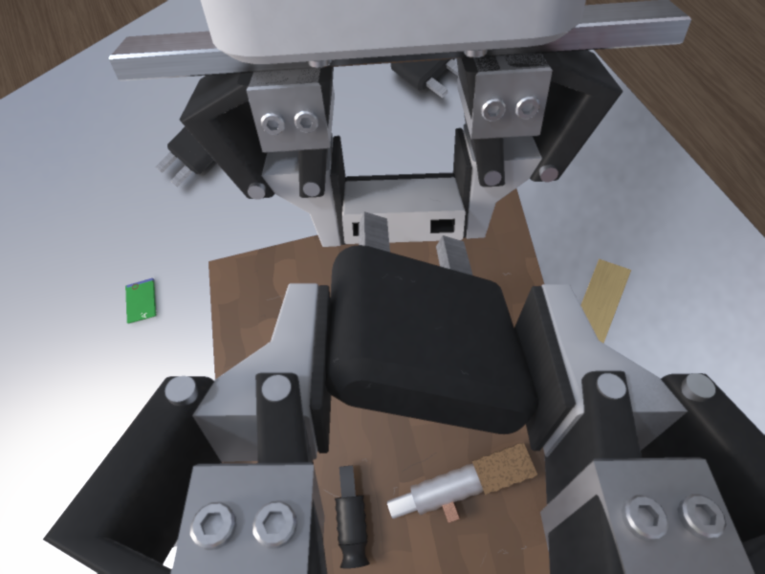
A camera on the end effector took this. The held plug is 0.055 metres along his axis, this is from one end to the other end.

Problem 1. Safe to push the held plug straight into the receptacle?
No. Swing the held plug's back end 2° towards the camera, pivoting on its tip. Roll it 23° counterclockwise, as seen from its back end. Move the held plug 2 mm left and 4 mm away from the camera. Then slide it straight in.
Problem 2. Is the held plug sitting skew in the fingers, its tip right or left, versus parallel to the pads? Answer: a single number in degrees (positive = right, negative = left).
-1
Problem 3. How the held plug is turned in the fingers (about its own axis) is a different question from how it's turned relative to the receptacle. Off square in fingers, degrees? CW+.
+19°
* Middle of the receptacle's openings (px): [403, 227]
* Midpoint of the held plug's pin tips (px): [412, 231]
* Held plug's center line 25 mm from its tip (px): [421, 296]
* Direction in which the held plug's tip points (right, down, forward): [-0.04, -0.67, 0.75]
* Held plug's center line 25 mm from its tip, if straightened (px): [419, 293]
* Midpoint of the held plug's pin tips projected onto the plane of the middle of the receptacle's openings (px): [410, 213]
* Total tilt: 2°
